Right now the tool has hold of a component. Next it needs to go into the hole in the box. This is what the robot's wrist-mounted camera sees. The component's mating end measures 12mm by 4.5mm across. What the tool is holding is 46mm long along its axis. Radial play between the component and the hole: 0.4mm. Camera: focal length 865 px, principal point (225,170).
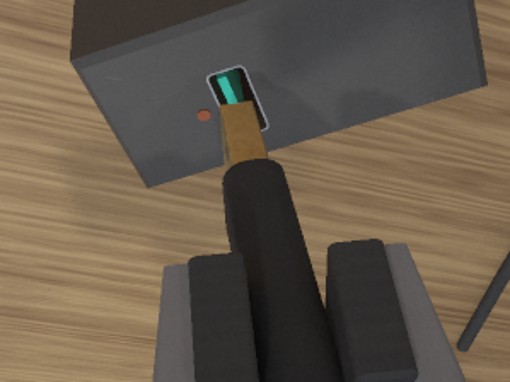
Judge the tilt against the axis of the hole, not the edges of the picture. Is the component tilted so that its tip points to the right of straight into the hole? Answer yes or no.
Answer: no

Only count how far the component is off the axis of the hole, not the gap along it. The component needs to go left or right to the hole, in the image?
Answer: Right

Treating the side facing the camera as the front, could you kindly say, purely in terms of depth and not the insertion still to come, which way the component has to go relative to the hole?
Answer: Toward the back

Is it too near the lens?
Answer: Yes

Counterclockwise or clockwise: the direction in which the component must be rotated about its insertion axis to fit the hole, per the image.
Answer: counterclockwise

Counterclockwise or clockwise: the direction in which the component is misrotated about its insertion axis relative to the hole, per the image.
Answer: clockwise

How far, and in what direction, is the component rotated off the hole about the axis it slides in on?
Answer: 16 degrees clockwise
